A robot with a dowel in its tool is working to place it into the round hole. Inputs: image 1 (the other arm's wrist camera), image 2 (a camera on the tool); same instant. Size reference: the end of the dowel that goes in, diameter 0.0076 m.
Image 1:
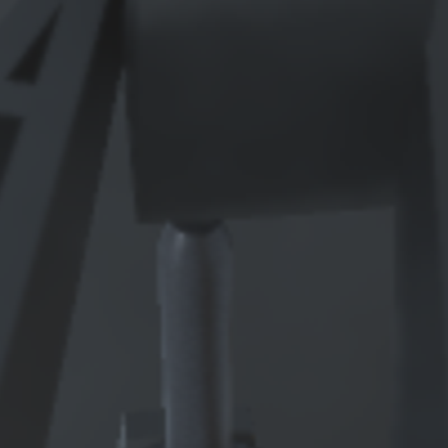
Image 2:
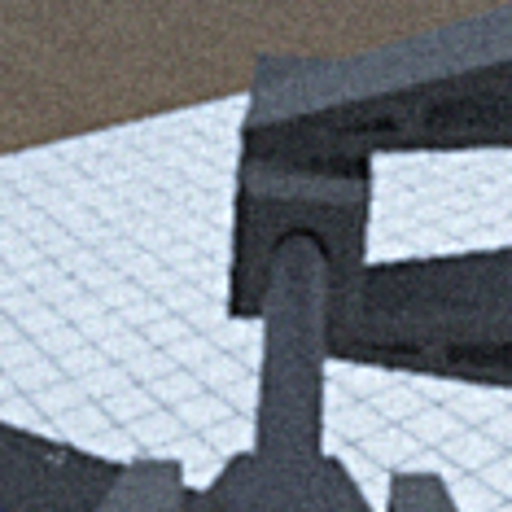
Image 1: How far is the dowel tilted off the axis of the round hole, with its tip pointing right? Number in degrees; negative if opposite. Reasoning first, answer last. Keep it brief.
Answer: Tip at [195, 217]
30 mm back along its center line: [197, 388]
If it were straight, that would be at [187, 386]
The difference has a component of 9.9 px right
At about 8.88 px/mm, that's 9.9 / 8.88 = 1.1 mm
Its rear end leans asin(1.1 / 30) = 2° that way, so its tip points left
So: -2
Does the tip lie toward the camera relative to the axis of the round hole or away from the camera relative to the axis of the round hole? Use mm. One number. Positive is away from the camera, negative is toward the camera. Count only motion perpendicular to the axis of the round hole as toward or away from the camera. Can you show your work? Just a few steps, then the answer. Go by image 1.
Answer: Image 1: tip at [195, 217], round hole at [246, 163]
Image 2: tip at [298, 253], round hole at [299, 256]
Let g be the gap along the axis, d the offset away from image 1's camera, and s the offset to the right in image 1
s ≈ -4.6 mm
In image 1 it looks 6.0 mm out along the axis: 0.71 g - 0.7 d - 0.02 s = 6.0
In image 2 it looks -0.2 mm across the axis (right is positive): -0.99 d + 0.15 s = -0.2
Solving: g = 7.8 mm, d = -0.5 mm
So: -0.5
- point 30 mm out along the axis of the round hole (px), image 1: [231, 346]
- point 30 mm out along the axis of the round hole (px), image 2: [290, 374]
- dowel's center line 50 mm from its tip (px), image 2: [284, 504]
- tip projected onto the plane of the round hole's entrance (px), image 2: [300, 226]
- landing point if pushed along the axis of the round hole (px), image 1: [197, 164]
